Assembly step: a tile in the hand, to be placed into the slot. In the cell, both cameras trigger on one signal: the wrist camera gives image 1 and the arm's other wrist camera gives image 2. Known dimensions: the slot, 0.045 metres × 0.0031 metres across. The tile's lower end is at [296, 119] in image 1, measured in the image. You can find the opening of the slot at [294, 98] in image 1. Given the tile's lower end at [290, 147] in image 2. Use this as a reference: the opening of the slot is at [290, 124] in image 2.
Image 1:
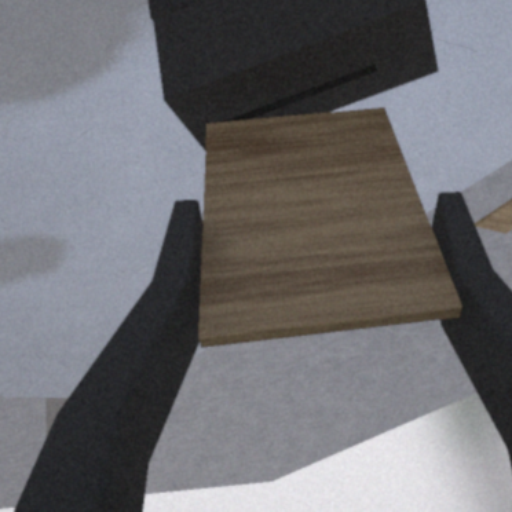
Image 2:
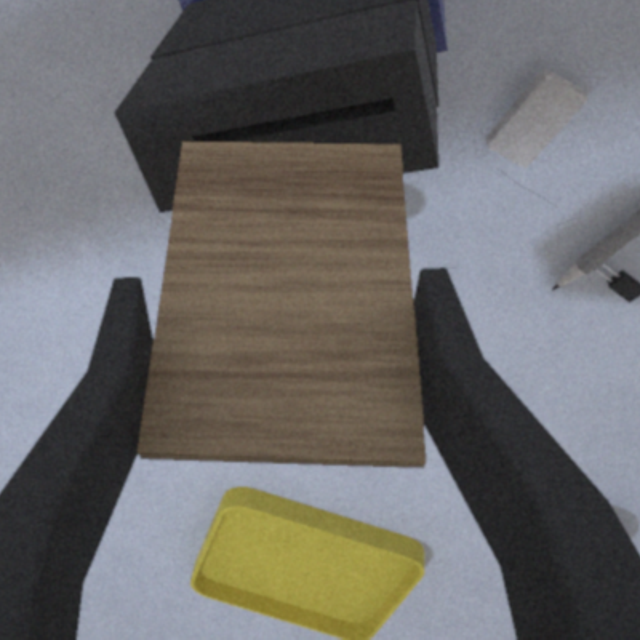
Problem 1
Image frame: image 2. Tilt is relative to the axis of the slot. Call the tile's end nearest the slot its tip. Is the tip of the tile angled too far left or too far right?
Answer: Too far left
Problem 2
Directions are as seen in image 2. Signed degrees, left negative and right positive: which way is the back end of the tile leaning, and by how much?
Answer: +10.5°
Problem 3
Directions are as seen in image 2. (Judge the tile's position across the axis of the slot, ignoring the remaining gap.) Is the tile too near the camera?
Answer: No
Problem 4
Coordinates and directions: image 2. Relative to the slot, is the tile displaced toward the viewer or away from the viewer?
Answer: Away from the viewer
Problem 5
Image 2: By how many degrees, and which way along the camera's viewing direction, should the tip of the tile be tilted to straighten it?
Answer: 16.9° away from the camera
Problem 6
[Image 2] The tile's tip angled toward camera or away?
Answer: toward
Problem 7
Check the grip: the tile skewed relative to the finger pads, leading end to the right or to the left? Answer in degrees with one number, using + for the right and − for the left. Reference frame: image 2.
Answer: 4.4
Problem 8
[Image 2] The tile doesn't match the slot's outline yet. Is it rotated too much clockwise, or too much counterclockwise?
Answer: It's rotated too much clockwise.
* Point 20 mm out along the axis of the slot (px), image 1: [312, 160]
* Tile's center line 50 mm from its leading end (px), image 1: [321, 265]
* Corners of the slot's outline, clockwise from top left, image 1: [212, 125], [375, 63], [377, 71], [217, 131]
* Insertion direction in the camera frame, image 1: [-0.23, -0.79, 0.57]
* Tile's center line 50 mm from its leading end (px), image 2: [283, 375]
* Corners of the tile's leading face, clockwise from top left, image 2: [182, 141], [400, 144], [398, 153], [184, 150]
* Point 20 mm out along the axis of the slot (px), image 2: [275, 174]
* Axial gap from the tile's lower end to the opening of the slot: 7.7 mm
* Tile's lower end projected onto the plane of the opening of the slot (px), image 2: [295, 128]
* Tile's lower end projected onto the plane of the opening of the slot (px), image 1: [290, 96]
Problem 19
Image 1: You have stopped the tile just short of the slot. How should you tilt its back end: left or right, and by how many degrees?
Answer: Right, 3.3°
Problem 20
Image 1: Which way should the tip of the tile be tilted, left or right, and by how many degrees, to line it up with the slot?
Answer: Left, 3.3 degrees
